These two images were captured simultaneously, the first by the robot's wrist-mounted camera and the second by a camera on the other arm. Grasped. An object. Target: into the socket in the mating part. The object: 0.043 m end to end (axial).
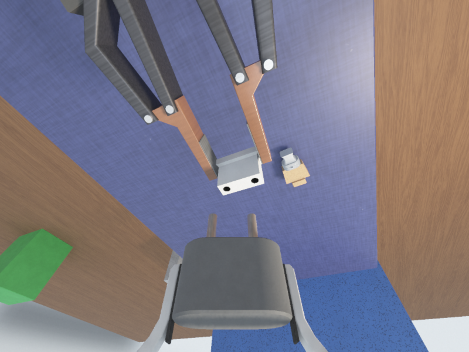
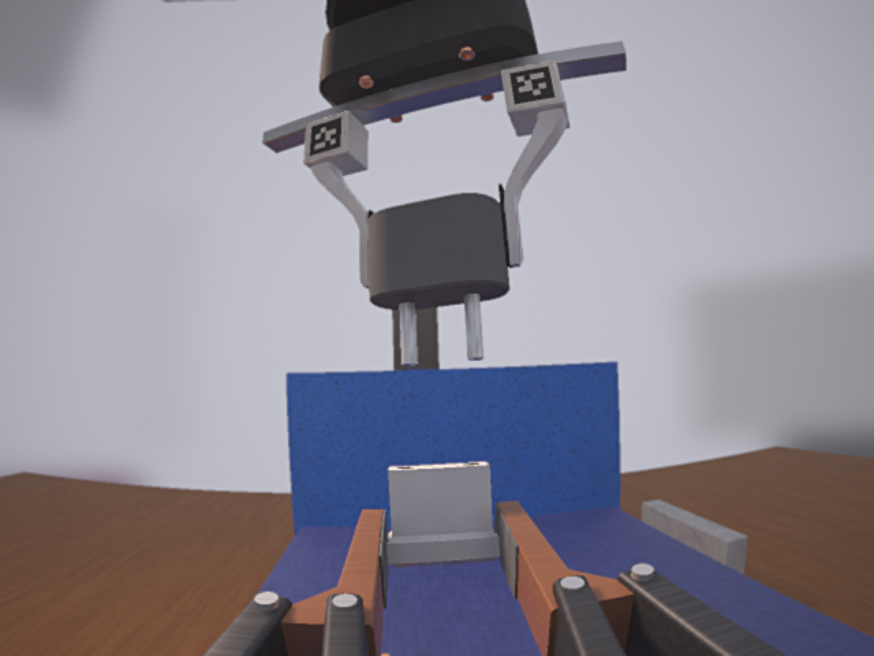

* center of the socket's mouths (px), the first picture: (240, 184)
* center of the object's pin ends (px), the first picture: (232, 215)
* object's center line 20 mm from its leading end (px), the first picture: (232, 254)
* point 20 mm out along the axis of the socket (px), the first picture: (241, 210)
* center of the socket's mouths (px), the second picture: (438, 466)
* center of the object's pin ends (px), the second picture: (442, 363)
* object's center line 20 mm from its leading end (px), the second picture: (438, 291)
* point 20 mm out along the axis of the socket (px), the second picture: (434, 397)
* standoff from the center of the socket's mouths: 28.8 mm
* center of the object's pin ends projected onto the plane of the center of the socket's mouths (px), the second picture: (447, 469)
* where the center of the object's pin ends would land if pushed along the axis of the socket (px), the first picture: (232, 176)
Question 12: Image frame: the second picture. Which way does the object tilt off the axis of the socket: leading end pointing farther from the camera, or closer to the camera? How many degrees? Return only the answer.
0.0 degrees
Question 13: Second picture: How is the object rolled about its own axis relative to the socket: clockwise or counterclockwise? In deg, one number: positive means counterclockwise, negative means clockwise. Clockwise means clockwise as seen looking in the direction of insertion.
-23.1
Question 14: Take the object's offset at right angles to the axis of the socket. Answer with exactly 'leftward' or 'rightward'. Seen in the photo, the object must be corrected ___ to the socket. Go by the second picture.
leftward
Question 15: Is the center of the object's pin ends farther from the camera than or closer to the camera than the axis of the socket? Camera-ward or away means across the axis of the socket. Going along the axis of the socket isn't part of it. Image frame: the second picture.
closer
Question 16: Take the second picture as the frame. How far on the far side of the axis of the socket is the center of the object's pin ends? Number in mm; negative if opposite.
-8.9
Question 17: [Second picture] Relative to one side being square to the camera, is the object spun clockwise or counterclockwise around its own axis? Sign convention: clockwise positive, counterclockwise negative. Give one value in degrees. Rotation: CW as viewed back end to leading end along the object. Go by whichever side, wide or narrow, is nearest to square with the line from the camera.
18.9
